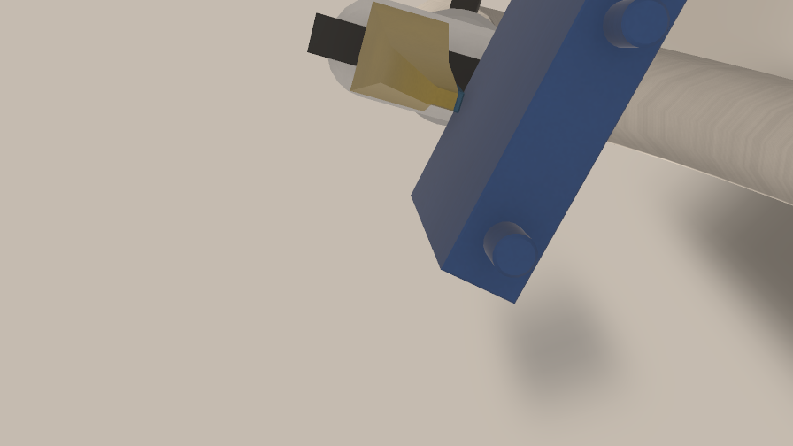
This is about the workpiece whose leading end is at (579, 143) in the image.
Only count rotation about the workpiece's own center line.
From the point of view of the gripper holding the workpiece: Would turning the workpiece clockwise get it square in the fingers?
Yes

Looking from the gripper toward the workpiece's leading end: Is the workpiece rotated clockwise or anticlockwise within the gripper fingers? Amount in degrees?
Anticlockwise, 11.2 degrees
